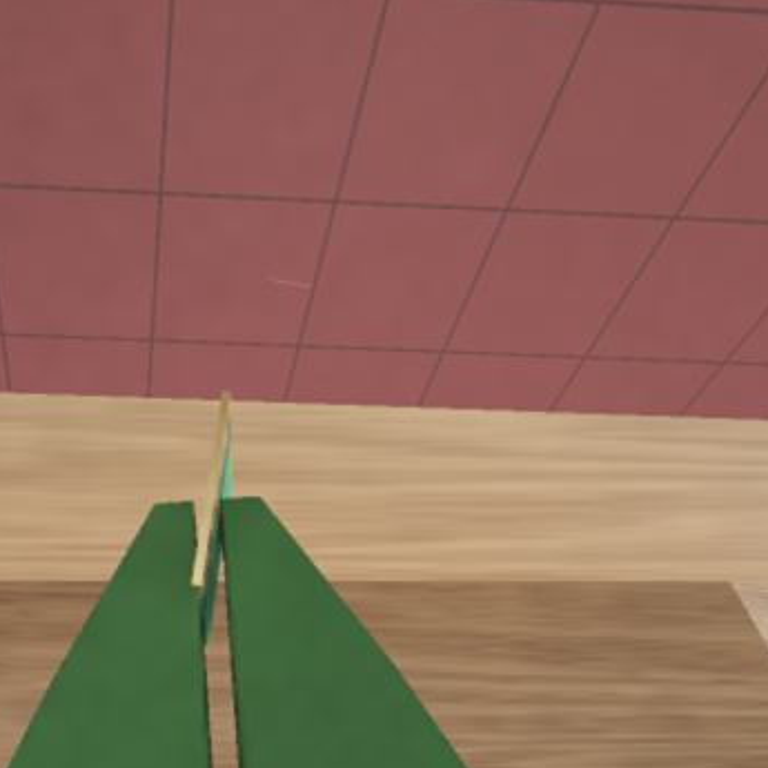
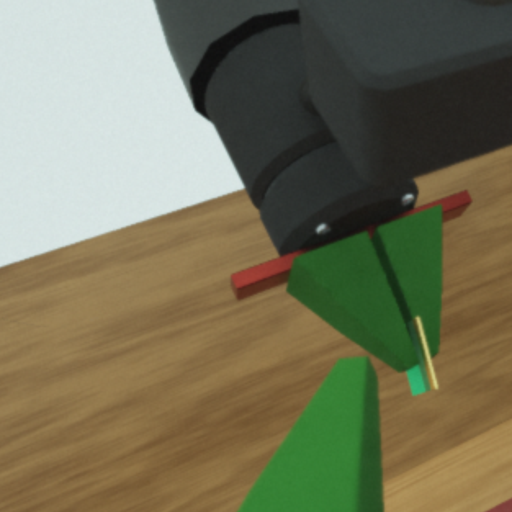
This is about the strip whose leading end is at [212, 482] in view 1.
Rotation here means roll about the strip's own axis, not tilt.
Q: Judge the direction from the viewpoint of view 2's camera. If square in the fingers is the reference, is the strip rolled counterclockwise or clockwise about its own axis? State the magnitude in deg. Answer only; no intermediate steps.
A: clockwise, 11 degrees

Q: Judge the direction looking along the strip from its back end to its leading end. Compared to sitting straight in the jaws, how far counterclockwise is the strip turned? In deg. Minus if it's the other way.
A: 11
